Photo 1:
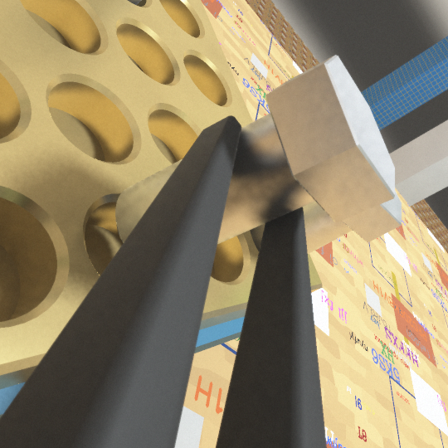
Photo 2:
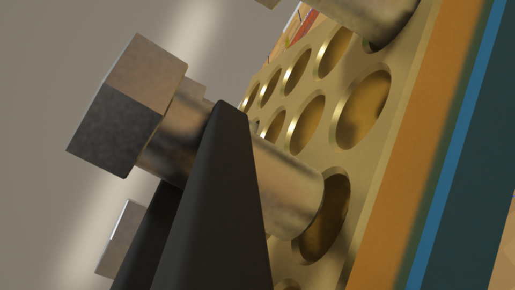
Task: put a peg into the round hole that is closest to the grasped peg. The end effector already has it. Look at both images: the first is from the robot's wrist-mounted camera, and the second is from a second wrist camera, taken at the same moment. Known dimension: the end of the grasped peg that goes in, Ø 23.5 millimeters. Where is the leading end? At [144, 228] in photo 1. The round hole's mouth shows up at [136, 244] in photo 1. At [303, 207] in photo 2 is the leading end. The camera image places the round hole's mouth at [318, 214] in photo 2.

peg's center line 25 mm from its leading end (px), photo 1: [220, 192]
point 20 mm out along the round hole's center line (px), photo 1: [189, 210]
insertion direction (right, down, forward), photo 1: [-0.81, 0.49, 0.33]
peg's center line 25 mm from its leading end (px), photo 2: [234, 169]
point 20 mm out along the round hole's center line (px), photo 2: [259, 188]
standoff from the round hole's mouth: 4 mm
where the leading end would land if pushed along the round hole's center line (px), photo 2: [314, 212]
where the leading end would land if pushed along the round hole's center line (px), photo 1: [134, 235]
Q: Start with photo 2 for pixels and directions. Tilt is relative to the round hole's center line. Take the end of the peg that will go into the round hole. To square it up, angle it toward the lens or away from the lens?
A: Toward the lens
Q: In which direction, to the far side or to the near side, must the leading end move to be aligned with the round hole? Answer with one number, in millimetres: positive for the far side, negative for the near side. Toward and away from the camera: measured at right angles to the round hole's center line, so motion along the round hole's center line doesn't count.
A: -3
